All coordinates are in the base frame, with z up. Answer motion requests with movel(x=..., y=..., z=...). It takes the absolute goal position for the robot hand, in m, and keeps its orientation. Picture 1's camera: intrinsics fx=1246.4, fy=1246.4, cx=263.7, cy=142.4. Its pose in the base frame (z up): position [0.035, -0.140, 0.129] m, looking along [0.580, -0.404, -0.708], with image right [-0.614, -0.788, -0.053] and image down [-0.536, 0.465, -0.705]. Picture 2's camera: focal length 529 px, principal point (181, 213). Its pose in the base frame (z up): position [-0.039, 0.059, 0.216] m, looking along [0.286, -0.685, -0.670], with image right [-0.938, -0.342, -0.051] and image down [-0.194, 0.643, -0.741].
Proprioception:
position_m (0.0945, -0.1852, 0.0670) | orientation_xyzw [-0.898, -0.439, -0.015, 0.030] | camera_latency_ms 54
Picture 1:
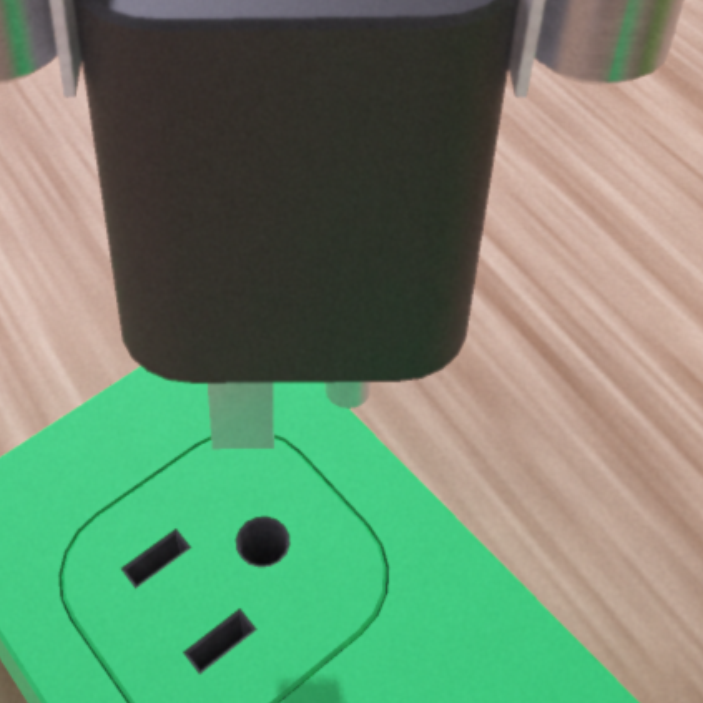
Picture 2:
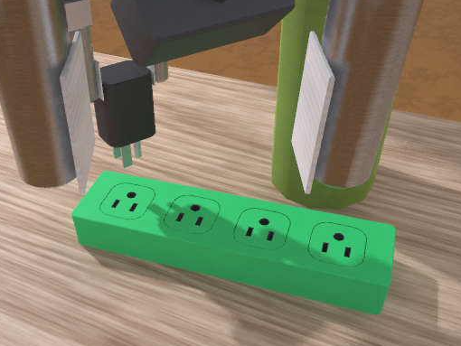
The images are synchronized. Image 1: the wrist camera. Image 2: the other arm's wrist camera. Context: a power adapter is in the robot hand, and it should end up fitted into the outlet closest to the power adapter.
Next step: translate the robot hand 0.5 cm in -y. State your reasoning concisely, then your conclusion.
Now at (0.0945, -0.1852, 0.0670)
Move by (0.0000, -0.0050, 0.0000)
x: 0.0945 + 0.0000 = 0.0945
y: -0.1852 - 0.0050 = -0.1902
z: 0.0670 + 0.0000 = 0.0670
So: movel(x=0.0945, y=-0.1902, z=0.0670)
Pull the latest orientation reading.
[-0.898, -0.439, -0.015, 0.030]
